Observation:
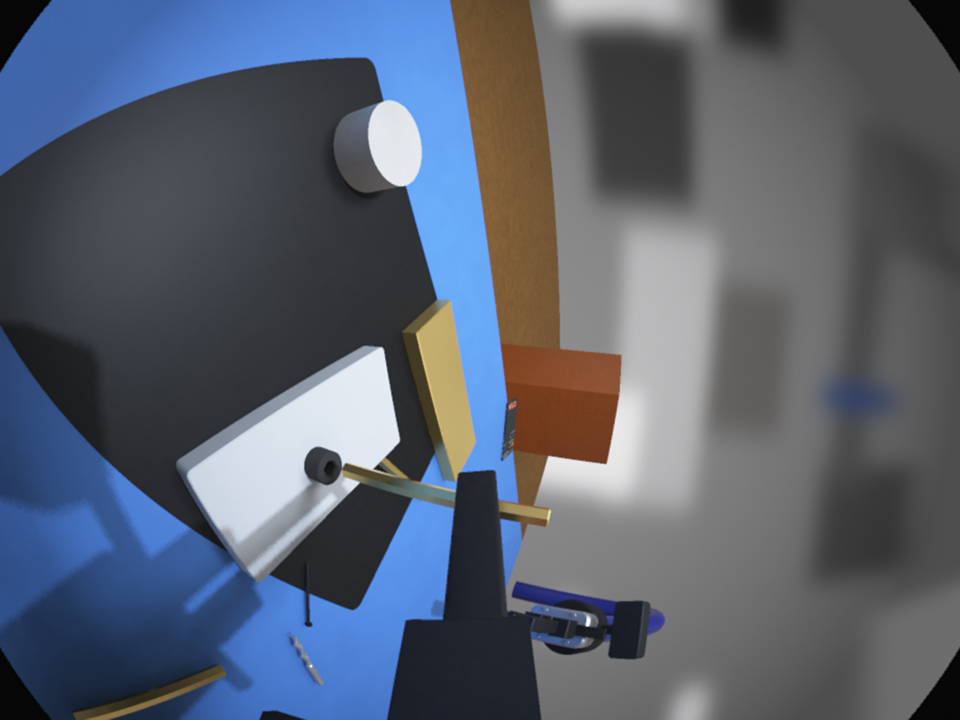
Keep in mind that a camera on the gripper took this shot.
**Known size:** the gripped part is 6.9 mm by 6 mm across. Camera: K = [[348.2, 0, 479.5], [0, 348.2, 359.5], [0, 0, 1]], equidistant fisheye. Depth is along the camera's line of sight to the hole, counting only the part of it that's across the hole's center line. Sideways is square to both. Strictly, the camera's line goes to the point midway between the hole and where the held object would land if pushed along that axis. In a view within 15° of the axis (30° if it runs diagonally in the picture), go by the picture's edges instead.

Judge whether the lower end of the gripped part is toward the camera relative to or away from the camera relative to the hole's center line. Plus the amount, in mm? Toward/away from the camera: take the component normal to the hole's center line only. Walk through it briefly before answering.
Tip at (345, 469), hole at (330, 468)
Gap along the axis ≈ 10.2 mm
Pushed straight in, it lands at (328, 462)
Its miss has a component of 3.9 px toward the camera
Scale that way ≈ 1.53 px/mm
Offset = 3.9 / 1.53 = 2.5 mm
Answer: 2.5 mm toward

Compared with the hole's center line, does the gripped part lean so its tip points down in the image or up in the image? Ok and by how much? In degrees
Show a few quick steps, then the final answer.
Tip at (345, 469)
50 mm back along its center line: (460, 500)
If it were straight, that would be at (456, 504)
The difference has a component of 4.7 px up in the image
At about 2.79 px/mm, that's 4.7 / 2.79 = 1.7 mm
Its tail end leans asin(1.7 / 50) = 2° that way, so its tip points down in the image
Answer: 2 degrees down

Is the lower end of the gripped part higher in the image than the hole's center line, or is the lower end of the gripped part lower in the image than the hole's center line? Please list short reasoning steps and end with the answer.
Tip at (345, 469), hole at (330, 468)
Gap along the axis ≈ 10.2 mm
Pushed straight in, it lands at (328, 462)
Its miss has a component of 4.6 px up in the image
Scale that way ≈ 2.27 px/mm
Offset = 4.6 / 2.27 = 2.0 mm
Answer: higher

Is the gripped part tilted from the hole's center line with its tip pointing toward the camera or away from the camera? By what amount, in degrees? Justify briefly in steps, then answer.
If it were straight, the gripped part would be seen about 51° from end-on
It's seen about 56° from end-on
Its tail end leans 56 - 51 = 5° away from the camera, so its tip points toward the camera
Answer: 5 degrees toward

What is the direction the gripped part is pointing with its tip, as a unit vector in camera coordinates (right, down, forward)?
[-0.96, -0.10, 0.28]

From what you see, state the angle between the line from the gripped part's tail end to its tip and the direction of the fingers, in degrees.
73
